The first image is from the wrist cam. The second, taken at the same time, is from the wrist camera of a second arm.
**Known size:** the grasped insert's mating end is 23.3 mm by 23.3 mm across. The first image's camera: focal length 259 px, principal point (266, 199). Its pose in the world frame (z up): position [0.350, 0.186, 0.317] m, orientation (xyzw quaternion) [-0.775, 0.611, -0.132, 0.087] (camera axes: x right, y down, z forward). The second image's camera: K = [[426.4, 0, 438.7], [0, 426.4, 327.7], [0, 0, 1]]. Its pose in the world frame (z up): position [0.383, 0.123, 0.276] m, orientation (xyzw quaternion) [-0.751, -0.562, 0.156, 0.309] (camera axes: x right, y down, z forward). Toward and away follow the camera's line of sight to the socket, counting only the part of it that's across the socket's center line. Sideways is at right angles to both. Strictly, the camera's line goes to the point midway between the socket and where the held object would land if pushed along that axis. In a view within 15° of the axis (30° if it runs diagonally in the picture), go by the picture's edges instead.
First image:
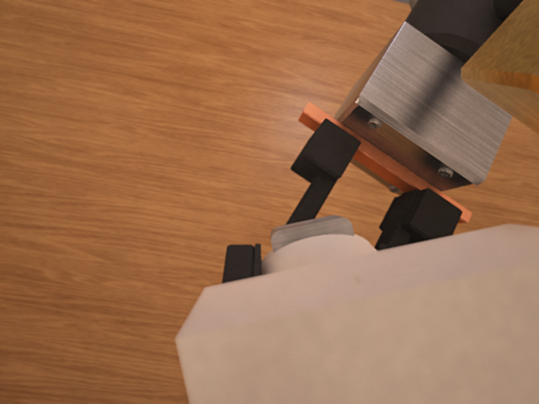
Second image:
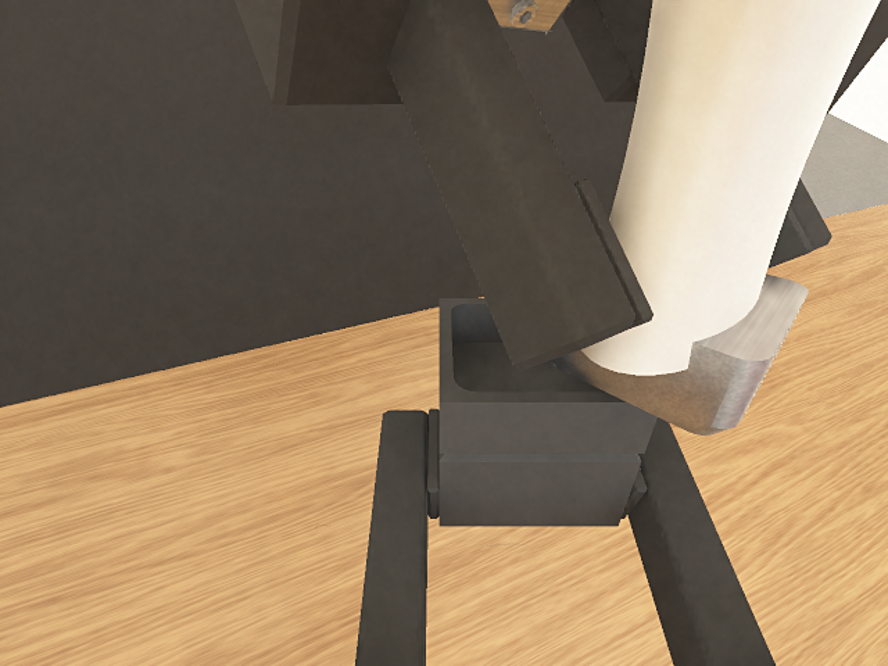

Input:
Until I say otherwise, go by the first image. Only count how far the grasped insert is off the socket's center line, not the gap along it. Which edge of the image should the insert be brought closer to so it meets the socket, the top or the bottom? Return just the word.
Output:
bottom
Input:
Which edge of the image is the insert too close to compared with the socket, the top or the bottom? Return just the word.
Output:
top
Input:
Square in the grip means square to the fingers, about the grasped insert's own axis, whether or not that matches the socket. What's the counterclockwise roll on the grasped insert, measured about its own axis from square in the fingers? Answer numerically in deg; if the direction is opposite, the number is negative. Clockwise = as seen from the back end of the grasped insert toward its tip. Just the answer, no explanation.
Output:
12
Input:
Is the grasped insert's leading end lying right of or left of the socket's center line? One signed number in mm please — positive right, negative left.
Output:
-7.8
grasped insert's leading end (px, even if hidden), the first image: (310, 254)
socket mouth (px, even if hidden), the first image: (332, 296)
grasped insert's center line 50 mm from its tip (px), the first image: (381, 346)
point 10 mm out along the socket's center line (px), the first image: (341, 310)
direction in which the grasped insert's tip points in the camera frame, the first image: [-0.02, -0.03, 1.00]
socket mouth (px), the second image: (530, 340)
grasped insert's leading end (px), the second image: (651, 361)
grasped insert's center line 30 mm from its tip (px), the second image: (731, 109)
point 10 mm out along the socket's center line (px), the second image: (538, 280)
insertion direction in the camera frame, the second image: [0.00, 0.85, 0.52]
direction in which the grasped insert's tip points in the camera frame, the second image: [0.00, 0.85, 0.52]
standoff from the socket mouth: 1.9 mm
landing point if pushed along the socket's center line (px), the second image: (647, 372)
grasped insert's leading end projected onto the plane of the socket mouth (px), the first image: (309, 253)
